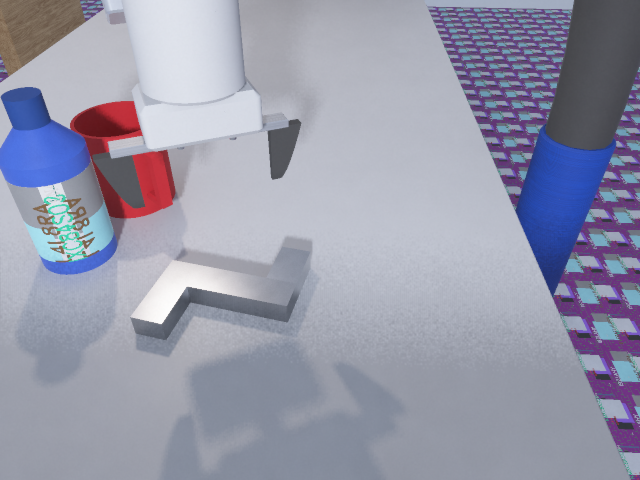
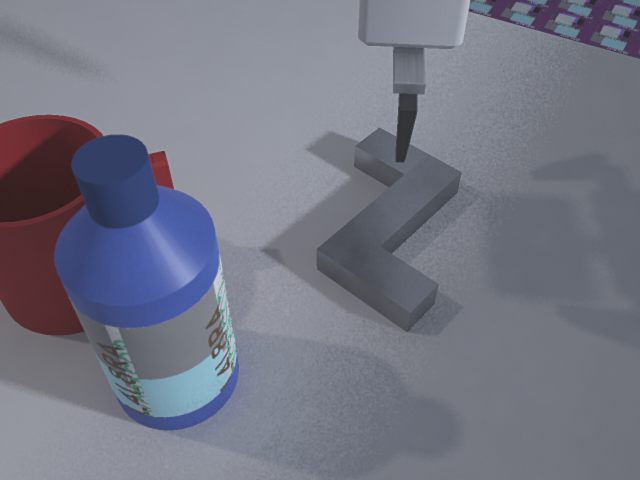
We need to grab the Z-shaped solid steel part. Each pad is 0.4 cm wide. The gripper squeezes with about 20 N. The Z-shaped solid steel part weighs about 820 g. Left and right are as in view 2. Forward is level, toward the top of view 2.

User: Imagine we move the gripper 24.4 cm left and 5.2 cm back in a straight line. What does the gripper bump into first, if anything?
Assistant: The bottle
